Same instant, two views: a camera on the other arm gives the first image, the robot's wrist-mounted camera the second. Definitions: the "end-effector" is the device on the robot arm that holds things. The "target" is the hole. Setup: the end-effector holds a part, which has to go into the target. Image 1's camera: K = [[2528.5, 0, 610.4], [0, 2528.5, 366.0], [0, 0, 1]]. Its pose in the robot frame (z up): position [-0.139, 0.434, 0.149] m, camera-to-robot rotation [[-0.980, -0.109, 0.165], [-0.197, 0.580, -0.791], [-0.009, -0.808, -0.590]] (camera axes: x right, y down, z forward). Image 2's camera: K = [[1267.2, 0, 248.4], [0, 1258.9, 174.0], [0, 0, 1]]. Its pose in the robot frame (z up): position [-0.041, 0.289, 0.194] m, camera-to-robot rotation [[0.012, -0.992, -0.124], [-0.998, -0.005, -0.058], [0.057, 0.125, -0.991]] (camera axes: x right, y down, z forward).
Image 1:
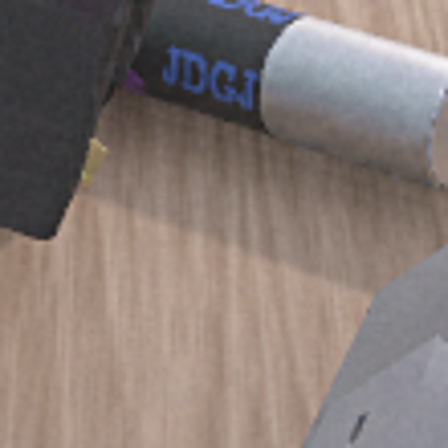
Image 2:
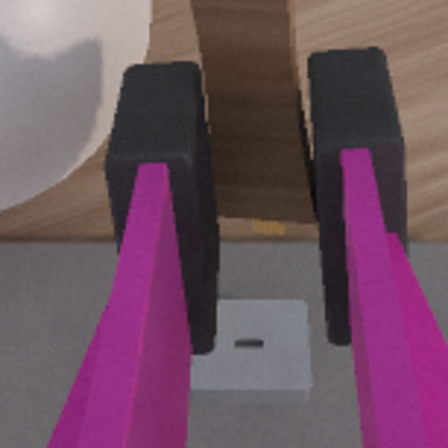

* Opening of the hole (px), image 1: (357, 429)
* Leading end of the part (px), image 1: (97, 167)
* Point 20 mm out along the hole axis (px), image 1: (182, 257)
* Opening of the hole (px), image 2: (248, 343)
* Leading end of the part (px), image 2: (269, 230)
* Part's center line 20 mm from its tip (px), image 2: (256, 121)
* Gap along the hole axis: 29.5 mm
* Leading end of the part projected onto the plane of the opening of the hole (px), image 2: (255, 342)
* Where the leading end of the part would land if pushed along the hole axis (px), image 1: (358, 423)

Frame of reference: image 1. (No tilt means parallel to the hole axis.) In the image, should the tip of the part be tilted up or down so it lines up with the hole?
down

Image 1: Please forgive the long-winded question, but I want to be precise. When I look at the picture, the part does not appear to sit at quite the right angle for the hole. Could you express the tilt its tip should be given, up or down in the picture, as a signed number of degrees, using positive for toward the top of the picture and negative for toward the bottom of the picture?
-8°

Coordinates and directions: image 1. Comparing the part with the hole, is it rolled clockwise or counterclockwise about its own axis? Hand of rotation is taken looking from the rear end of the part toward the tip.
Clockwise

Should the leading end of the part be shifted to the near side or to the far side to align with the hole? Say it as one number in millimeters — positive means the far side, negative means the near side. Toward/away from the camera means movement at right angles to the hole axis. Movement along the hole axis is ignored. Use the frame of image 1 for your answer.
-0.9

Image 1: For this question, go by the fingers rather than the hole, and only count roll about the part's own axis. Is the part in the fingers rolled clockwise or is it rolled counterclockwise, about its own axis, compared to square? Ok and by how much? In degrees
10 deg clockwise

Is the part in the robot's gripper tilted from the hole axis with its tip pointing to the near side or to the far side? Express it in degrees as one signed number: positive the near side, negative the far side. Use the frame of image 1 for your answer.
-3
